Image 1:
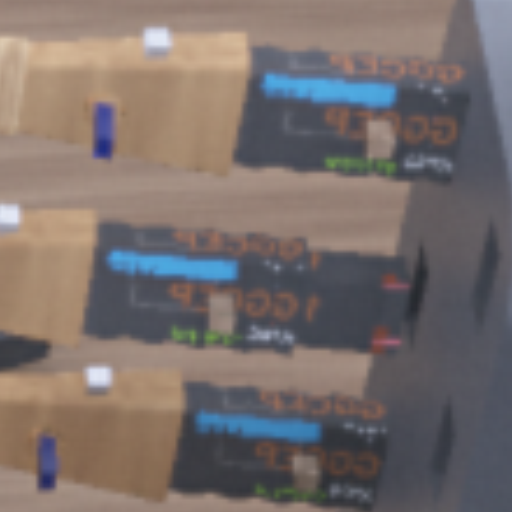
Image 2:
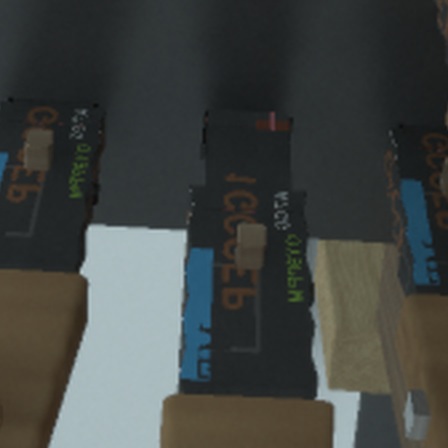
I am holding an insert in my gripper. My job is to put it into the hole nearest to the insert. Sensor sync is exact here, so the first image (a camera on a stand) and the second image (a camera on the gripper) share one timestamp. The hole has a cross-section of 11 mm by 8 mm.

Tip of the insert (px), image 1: [401, 306]
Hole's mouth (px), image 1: [416, 295]
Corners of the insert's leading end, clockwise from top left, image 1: [406, 259], [410, 289], [396, 353], [393, 323]
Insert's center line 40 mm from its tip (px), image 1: [57, 275]
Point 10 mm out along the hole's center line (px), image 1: [330, 287]
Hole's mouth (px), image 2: [246, 138]
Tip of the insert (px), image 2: [245, 130]
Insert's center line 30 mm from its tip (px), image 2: [246, 358]
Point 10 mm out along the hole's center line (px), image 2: [245, 200]
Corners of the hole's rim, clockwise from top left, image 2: [204, 111], [293, 117], [286, 164], [200, 158]
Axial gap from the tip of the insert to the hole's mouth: 0.20 cm
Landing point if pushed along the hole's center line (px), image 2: [245, 118]
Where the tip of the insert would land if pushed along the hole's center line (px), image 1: [419, 308]
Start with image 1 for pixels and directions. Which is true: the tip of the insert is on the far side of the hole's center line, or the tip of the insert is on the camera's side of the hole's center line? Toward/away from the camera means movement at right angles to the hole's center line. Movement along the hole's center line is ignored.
Camera's side
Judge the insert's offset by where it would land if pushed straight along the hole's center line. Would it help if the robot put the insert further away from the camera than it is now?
Yes
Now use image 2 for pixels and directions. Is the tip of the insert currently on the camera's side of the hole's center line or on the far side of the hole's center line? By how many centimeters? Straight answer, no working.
Camera's side, 0.32 cm
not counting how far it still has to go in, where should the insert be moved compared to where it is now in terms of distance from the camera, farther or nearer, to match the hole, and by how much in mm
farther, 3.2 mm
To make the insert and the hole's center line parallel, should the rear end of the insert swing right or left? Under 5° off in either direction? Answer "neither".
neither
